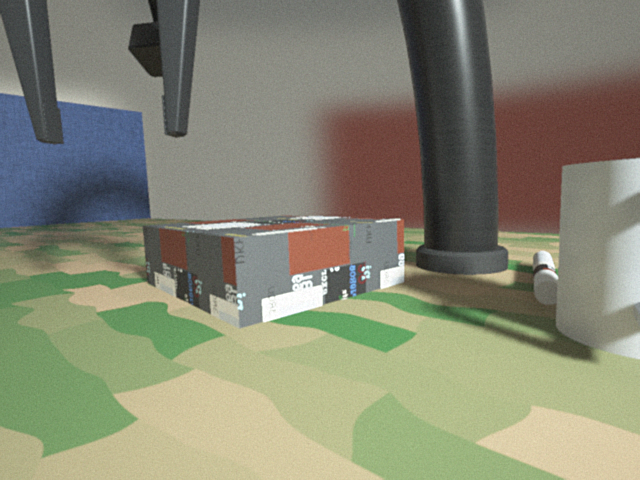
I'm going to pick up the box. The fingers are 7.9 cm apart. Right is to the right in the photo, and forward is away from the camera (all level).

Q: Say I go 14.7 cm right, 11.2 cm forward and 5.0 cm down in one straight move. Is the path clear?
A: Yes.
